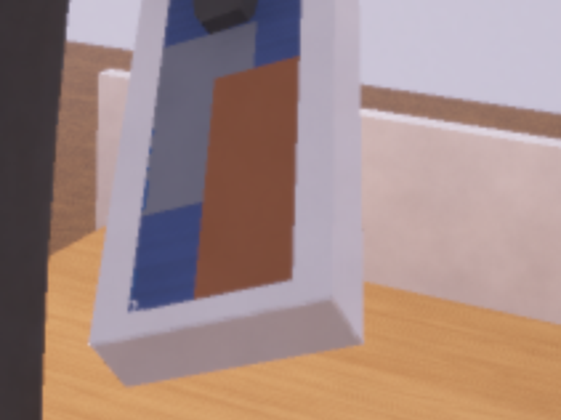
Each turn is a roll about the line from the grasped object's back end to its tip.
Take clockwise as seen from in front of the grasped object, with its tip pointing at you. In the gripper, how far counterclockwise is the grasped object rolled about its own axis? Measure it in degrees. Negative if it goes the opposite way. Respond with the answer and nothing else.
-4

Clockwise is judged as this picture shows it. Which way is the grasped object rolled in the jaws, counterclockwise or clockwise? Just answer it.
Clockwise

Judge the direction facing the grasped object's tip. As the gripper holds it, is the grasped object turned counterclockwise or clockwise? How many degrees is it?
4° clockwise

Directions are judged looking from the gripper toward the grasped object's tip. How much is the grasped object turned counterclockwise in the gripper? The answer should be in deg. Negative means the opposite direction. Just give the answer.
4
